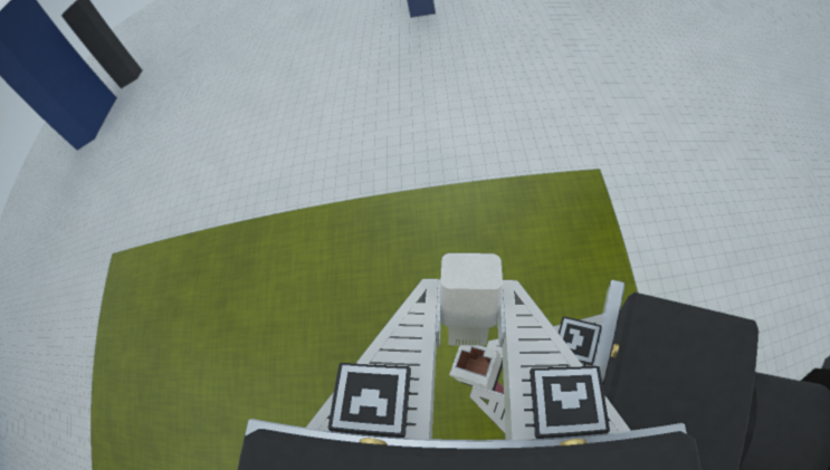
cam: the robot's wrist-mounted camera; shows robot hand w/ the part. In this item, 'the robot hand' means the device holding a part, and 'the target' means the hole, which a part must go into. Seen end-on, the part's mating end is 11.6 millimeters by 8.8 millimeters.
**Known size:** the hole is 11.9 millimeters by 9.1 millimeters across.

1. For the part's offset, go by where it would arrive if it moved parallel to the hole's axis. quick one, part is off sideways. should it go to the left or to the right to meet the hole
to the left

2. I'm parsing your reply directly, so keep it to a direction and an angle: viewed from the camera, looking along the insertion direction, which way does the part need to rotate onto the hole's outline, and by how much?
clockwise 20°

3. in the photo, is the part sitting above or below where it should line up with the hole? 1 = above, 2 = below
1

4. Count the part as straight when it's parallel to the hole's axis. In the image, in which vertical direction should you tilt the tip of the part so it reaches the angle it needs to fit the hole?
Up

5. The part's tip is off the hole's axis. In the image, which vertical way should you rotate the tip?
Up

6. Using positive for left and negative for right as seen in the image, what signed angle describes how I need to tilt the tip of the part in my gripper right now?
-13°
